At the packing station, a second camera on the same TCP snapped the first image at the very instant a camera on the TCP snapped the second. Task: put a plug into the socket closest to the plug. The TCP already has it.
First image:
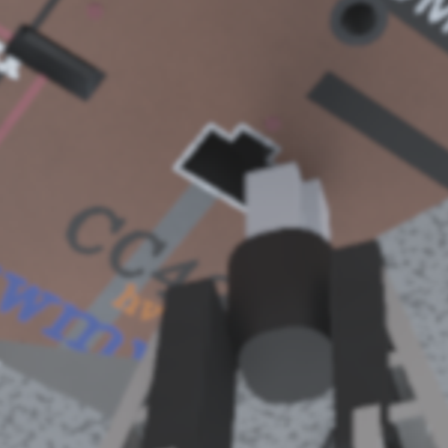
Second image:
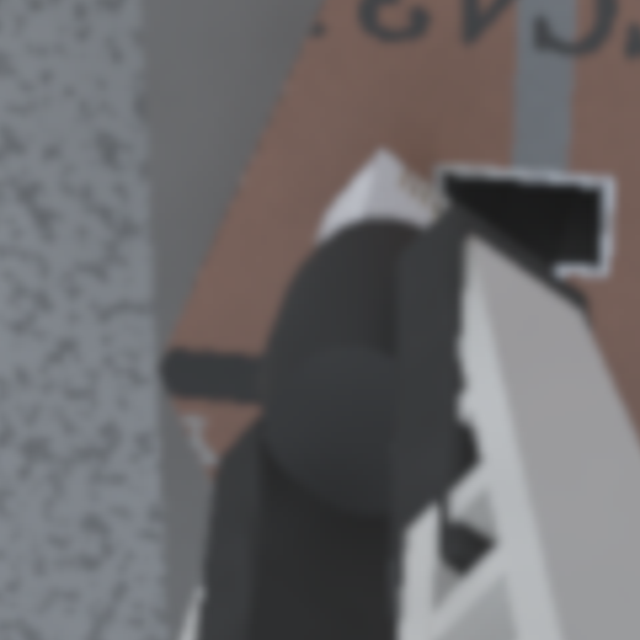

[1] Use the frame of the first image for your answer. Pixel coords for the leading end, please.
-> (282, 202)

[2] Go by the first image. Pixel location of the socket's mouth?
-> (232, 170)

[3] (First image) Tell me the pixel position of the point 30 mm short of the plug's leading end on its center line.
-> (288, 351)

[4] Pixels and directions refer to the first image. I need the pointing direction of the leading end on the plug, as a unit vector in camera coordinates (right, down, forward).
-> [-0.05, -0.61, 0.79]

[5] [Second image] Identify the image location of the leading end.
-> (416, 227)

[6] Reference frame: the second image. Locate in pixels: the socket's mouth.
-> (522, 220)

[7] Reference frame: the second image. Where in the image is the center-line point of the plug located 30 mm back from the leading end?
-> (365, 411)

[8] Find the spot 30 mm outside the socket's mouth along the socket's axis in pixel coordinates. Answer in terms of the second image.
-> (469, 441)

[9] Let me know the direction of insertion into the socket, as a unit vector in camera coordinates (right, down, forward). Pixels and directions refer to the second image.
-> [0.12, -0.51, 0.85]

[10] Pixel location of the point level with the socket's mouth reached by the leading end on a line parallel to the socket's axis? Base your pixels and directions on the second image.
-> (419, 216)

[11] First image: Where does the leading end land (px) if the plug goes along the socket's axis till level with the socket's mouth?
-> (281, 196)

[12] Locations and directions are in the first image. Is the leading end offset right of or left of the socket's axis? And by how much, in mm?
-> right, 5.6 mm

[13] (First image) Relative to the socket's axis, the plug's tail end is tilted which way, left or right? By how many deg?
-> left, 6°

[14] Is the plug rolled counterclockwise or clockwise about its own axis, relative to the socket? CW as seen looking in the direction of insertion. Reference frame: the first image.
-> clockwise

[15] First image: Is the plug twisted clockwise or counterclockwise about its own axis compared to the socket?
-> clockwise

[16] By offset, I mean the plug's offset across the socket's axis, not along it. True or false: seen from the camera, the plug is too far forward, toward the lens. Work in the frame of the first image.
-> False

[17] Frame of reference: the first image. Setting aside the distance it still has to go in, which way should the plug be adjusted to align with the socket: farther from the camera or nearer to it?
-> Nearer

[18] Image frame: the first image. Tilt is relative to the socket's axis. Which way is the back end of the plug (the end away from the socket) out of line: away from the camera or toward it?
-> Away from the camera

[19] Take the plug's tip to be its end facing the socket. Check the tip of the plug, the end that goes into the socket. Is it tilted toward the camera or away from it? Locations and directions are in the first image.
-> Toward the camera

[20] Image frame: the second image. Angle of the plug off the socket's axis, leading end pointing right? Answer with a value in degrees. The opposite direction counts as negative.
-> -1
